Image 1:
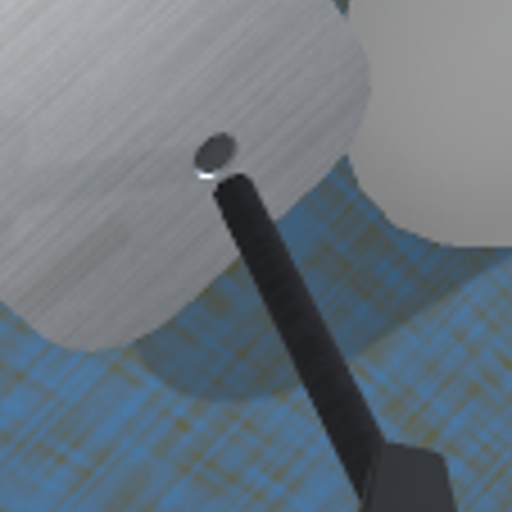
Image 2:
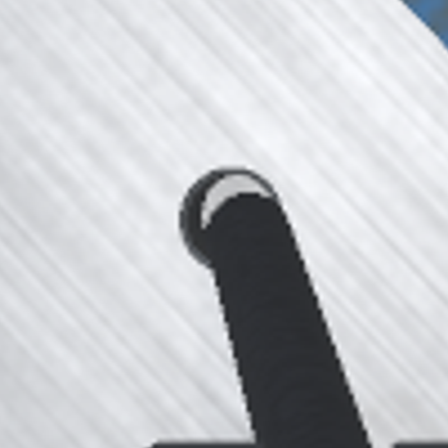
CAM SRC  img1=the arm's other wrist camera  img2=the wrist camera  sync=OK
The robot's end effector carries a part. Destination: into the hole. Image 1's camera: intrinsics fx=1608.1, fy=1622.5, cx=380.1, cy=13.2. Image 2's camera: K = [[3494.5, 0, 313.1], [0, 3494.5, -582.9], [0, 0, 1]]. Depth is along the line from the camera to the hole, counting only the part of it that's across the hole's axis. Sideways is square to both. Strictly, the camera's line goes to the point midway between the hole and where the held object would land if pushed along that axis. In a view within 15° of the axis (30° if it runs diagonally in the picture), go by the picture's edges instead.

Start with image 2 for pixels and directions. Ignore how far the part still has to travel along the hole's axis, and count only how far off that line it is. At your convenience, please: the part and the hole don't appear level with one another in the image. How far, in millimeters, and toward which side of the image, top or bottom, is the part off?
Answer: Toward the bottom, 0.6 mm
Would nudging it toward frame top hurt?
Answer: No
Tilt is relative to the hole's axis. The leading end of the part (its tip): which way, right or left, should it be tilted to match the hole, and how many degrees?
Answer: Right, 5°
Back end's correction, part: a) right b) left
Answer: b
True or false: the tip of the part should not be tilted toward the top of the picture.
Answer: True
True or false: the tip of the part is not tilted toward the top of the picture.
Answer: False
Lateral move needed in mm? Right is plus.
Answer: -0.9 mm
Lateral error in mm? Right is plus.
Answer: 0.9 mm
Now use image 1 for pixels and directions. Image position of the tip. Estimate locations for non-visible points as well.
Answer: (233, 191)
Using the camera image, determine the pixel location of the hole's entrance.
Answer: (215, 155)
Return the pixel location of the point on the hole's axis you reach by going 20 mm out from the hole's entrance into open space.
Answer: (328, 273)
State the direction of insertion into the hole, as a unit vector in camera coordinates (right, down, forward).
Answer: [-0.57, -0.45, 0.69]
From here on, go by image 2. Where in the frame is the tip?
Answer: (248, 235)
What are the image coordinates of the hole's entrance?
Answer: (231, 220)
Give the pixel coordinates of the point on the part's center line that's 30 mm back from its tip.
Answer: (302, 411)
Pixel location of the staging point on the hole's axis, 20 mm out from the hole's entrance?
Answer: (220, 227)
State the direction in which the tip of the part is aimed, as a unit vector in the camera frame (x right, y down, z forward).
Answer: [-0.09, 0.01, 1.00]
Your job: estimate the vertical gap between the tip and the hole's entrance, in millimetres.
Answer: 4.9 mm
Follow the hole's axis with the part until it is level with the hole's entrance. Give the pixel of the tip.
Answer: (250, 233)
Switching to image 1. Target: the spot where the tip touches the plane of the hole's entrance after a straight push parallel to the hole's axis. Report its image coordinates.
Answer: (208, 164)
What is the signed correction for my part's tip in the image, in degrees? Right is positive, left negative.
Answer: -11°
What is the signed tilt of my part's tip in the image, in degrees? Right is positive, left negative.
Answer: 11°
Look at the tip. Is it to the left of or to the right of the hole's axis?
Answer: Left
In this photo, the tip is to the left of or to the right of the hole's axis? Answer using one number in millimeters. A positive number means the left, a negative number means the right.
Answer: +1.1
